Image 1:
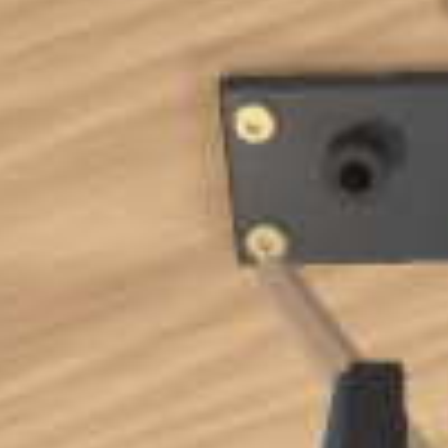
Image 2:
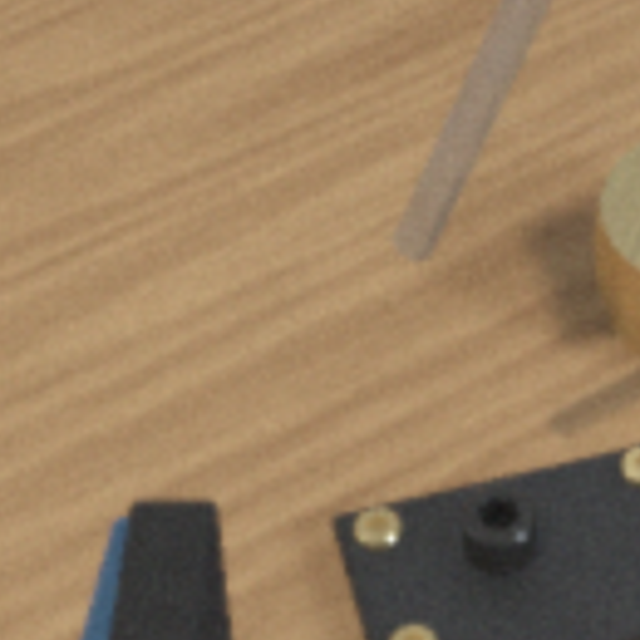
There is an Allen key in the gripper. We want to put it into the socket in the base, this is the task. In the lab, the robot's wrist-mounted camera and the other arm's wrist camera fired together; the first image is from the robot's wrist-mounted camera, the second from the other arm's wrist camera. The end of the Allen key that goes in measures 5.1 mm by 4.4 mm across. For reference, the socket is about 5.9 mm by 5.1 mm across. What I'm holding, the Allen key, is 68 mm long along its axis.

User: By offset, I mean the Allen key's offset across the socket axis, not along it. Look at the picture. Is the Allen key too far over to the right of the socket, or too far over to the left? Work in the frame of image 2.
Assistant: left
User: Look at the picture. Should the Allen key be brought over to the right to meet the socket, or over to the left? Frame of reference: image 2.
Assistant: right
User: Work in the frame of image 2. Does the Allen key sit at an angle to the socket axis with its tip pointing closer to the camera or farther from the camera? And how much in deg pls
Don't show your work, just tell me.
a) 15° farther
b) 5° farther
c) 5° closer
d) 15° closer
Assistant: c
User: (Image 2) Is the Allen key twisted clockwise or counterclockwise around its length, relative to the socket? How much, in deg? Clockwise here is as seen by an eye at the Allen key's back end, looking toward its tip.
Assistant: Unclear from this view: somewhere between 27° clockwise and 7° counterclockwise. A closer look or another angle would help.
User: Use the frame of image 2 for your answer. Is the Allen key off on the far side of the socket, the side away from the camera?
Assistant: Yes
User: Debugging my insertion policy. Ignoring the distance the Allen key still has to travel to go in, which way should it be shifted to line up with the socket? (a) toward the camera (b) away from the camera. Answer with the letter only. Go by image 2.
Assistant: a
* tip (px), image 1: x=270, y=271
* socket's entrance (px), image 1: x=355, y=177
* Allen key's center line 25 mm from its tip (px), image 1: x=341, y=367
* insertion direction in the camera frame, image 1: [0.00, -0.52, 0.86]
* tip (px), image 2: x=410, y=250
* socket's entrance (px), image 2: x=498, y=513
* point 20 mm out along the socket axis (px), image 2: x=494, y=416
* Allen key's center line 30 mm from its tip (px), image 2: x=502, y=53
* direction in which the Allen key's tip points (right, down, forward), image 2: [-0.35, 0.66, 0.67]
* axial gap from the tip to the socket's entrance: 4.46 cm
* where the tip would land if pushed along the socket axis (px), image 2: x=429, y=483
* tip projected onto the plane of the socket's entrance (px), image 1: x=301, y=131
